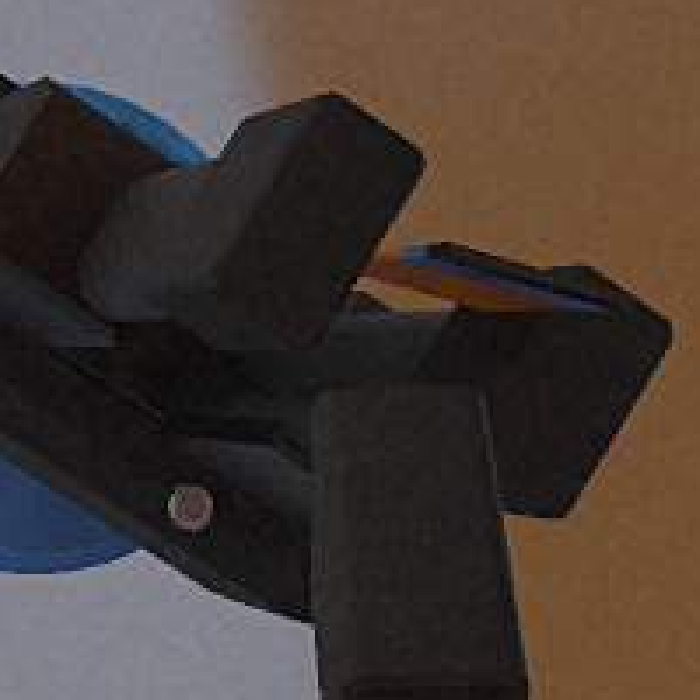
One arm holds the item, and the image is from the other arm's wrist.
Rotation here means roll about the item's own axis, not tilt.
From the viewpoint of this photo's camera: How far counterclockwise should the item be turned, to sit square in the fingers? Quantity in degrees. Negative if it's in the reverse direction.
-18
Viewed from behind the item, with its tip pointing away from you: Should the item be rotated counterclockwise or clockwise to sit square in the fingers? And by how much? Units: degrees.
counterclockwise, 18°
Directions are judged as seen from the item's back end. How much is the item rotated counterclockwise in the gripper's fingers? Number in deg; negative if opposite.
-18
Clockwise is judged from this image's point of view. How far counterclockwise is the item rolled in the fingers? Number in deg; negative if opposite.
18
